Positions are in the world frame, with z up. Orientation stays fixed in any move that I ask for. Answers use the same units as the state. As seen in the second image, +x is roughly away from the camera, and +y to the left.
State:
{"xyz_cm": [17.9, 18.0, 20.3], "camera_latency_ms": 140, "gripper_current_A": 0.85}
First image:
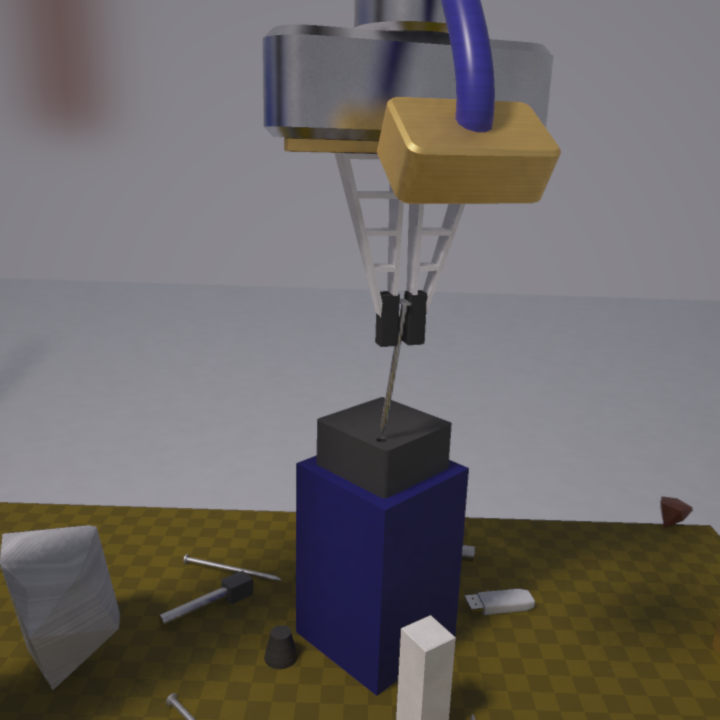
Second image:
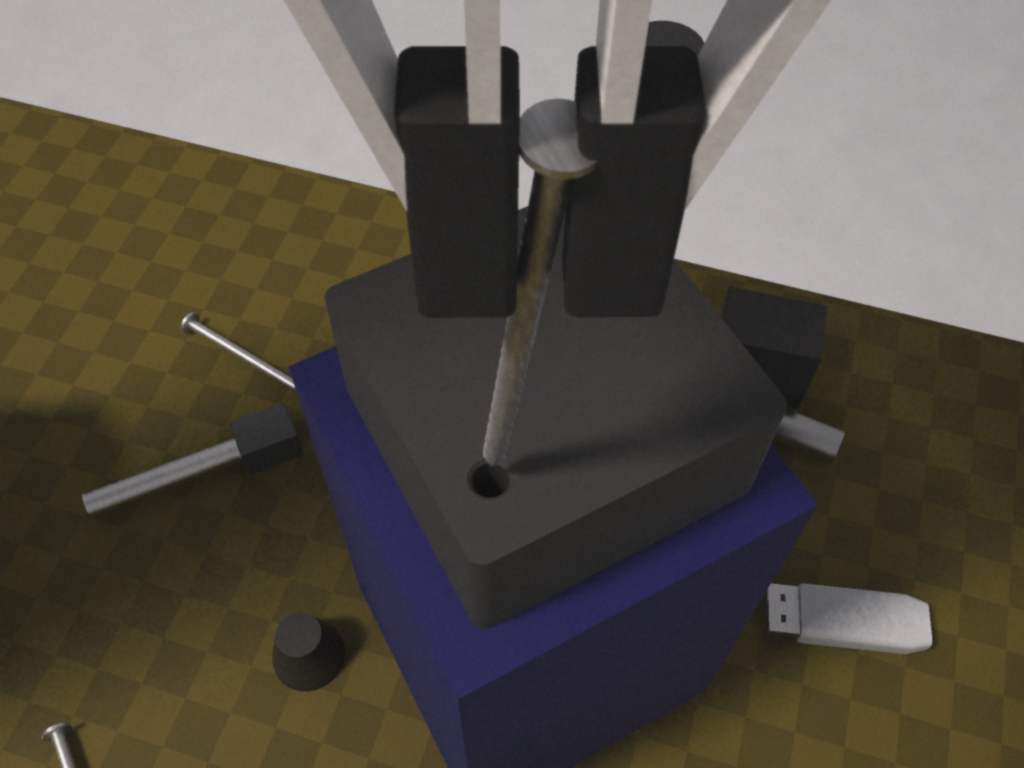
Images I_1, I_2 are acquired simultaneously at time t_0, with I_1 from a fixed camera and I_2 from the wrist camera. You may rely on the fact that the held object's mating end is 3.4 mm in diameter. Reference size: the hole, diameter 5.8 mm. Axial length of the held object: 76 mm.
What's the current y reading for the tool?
18.0 cm
